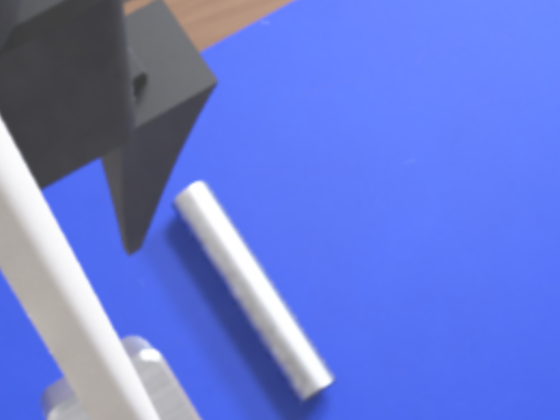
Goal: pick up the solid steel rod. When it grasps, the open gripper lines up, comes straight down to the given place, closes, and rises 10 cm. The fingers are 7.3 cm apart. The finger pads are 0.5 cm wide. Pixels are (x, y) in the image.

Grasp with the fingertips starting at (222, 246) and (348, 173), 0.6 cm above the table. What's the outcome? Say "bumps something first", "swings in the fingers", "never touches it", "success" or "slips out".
bumps something first
